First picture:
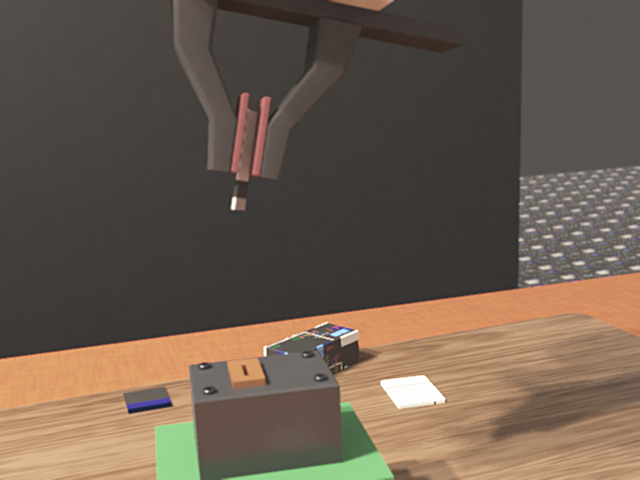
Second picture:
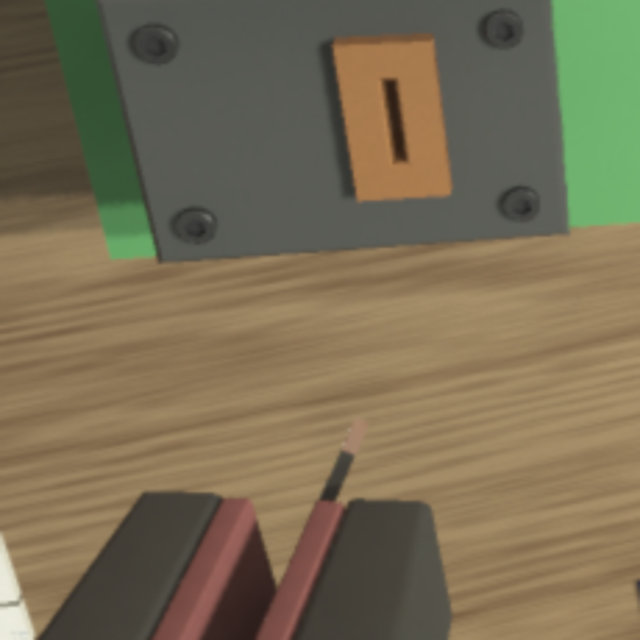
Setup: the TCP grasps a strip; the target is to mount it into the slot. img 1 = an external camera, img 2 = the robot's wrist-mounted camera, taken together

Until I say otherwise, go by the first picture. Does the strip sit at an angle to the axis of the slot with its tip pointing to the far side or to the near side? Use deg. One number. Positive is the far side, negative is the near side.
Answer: -9
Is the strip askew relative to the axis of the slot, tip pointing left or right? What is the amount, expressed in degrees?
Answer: left, 12°
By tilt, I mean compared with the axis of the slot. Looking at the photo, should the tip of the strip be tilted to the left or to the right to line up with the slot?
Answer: To the right.
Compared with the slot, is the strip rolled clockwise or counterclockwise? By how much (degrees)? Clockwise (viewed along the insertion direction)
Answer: clockwise, 26°
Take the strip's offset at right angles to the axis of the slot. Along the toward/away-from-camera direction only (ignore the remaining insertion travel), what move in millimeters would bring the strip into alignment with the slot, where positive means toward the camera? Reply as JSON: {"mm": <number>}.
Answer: {"mm": 8}
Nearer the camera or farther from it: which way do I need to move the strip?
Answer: Nearer the camera.
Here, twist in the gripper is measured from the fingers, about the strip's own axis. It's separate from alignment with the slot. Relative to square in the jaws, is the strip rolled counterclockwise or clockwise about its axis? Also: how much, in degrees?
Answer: clockwise, 26°
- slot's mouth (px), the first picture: (245, 369)
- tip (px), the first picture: (238, 209)
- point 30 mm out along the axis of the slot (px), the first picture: (240, 285)
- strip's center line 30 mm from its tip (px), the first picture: (250, 121)
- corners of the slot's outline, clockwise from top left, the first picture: (241, 364), (246, 363), (250, 374), (245, 375)
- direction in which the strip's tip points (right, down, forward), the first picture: [-0.15, 0.99, 0.05]
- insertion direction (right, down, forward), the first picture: [0.04, 0.97, 0.22]
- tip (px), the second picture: (345, 457)
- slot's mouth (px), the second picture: (393, 123)
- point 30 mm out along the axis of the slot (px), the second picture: (373, 246)
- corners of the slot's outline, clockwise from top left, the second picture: (380, 80), (395, 80), (407, 163), (392, 164)
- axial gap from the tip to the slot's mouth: 55 mm
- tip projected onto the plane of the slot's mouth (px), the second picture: (388, 183)
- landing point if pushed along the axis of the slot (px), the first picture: (247, 361)
